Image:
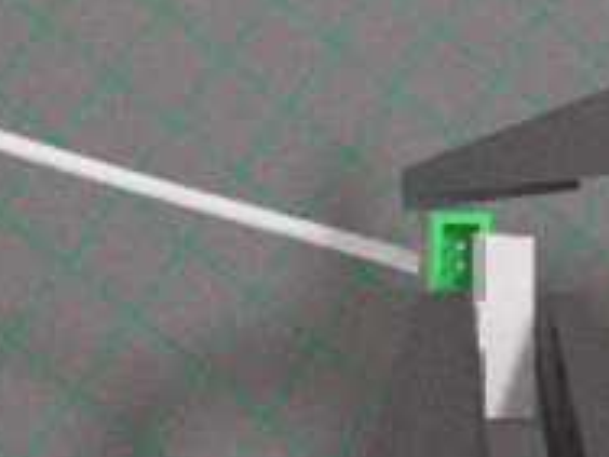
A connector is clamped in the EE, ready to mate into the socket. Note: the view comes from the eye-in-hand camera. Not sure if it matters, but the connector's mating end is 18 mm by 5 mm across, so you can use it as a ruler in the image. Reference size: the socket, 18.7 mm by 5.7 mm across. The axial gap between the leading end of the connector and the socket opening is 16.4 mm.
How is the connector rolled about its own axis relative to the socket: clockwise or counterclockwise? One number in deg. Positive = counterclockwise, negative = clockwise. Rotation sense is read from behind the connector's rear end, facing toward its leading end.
0

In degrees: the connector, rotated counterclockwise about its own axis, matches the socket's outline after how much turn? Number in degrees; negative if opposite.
0

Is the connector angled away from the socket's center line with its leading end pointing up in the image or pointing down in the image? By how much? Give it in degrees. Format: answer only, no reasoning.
0 deg

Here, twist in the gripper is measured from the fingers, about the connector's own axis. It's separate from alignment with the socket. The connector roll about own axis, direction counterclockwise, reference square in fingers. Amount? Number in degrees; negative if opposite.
0

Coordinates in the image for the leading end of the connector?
(491, 308)

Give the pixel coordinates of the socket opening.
(461, 294)

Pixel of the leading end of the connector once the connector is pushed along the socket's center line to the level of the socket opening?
(475, 292)

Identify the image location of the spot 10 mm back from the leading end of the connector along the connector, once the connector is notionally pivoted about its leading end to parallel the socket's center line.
(503, 319)

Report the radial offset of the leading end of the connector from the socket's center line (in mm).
2
